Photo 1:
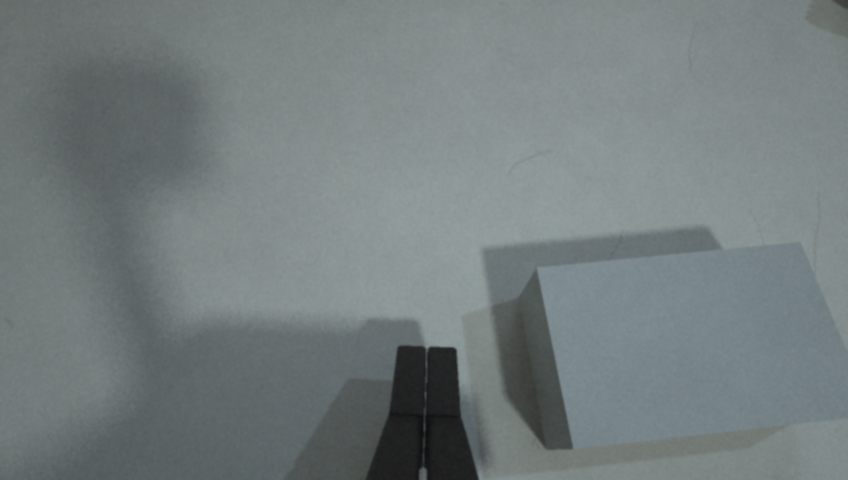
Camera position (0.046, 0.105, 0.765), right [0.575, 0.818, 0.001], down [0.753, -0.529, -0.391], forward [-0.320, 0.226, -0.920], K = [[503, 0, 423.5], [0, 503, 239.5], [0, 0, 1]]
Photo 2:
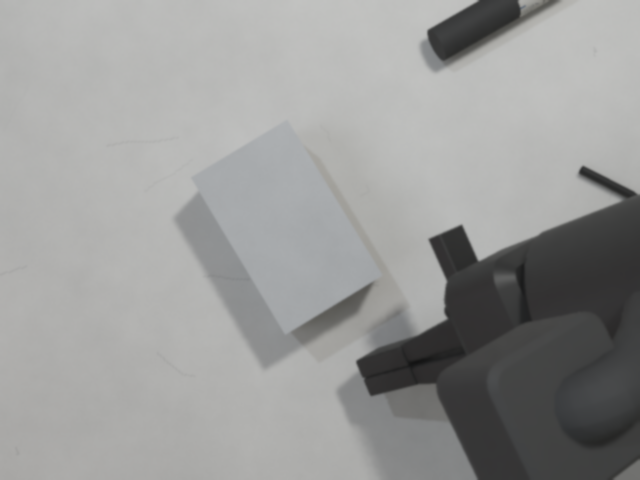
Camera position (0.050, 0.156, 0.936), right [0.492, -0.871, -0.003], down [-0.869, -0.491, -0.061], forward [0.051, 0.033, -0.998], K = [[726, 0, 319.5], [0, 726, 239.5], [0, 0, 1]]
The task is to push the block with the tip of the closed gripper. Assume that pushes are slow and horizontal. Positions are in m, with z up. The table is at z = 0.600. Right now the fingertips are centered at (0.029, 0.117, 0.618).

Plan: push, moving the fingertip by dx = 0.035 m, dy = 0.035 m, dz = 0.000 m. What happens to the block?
It slides, and turns counterclockwise by about 10° (seen from above).

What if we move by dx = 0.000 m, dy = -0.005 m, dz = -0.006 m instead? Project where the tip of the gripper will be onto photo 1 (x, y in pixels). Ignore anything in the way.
(411, 385)
